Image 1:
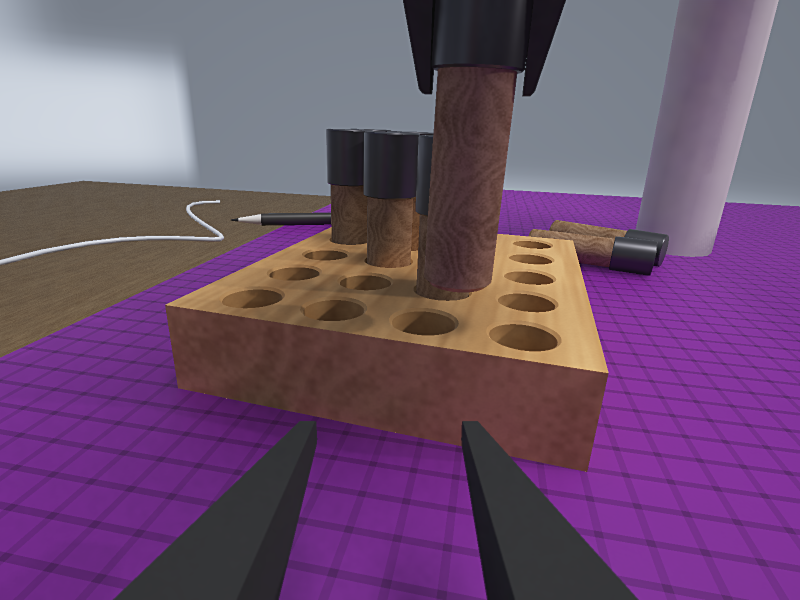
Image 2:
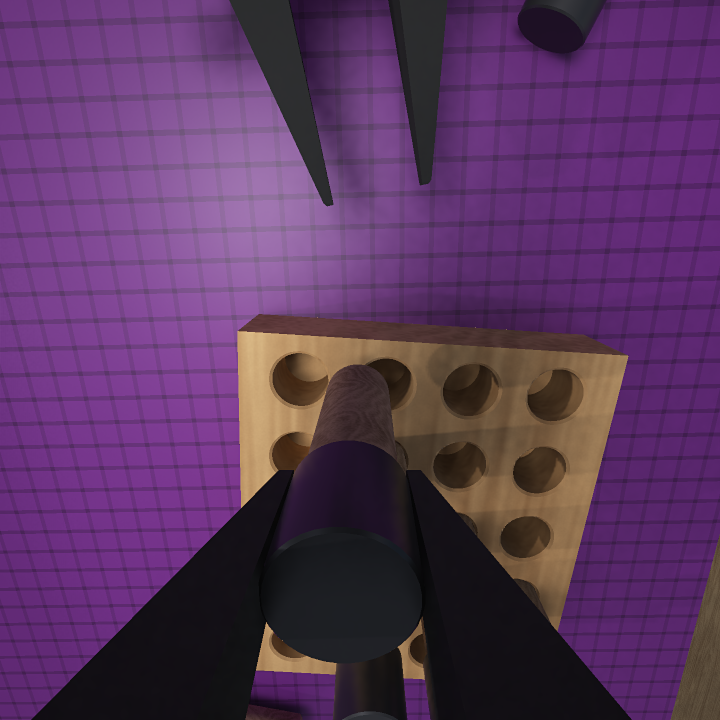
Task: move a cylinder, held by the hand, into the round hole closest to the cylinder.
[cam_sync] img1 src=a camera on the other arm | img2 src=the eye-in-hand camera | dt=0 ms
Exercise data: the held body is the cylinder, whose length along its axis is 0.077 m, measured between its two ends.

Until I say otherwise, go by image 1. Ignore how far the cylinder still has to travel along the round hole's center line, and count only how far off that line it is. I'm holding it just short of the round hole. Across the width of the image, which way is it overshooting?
To the right.
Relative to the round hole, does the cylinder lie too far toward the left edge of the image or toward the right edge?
It lies too far toward the right edge.
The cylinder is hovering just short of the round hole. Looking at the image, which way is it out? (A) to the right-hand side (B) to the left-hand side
A
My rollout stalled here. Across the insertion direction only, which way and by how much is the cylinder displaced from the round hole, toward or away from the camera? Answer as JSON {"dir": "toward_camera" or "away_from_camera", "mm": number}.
{"dir": "toward_camera", "mm": 4.2}
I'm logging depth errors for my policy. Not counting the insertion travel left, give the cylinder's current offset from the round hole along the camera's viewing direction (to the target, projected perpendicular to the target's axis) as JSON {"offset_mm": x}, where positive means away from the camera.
{"offset_mm": -4.2}
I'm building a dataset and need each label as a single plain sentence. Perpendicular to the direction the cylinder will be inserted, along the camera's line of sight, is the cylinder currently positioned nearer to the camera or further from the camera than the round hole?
It is positioned nearer to the camera.
